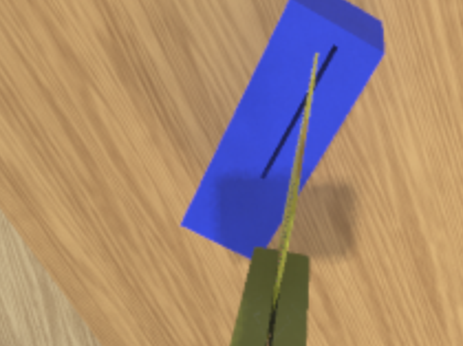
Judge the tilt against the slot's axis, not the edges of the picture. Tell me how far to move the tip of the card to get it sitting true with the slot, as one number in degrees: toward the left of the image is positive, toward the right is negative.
-2°

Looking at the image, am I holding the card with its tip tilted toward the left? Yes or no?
Yes

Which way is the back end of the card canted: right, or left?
It's canted right.

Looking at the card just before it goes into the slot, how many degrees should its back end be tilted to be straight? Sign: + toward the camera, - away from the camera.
+3°

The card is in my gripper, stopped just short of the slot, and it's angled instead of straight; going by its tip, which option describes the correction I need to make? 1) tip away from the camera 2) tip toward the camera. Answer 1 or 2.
1

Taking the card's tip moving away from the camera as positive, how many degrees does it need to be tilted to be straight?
3°

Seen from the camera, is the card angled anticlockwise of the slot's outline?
Yes

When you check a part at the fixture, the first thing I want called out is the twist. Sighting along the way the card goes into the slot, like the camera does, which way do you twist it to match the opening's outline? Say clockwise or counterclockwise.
clockwise

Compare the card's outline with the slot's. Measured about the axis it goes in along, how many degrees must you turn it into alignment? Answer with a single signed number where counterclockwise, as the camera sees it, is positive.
-17 degrees

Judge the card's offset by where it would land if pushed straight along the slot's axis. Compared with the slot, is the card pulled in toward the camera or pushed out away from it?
Pulled in

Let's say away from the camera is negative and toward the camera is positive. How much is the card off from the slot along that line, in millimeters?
+1.7 mm

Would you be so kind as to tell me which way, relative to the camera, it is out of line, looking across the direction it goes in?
Toward the camera

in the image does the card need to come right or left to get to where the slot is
left

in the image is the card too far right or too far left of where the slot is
too far right

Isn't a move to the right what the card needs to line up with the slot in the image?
No
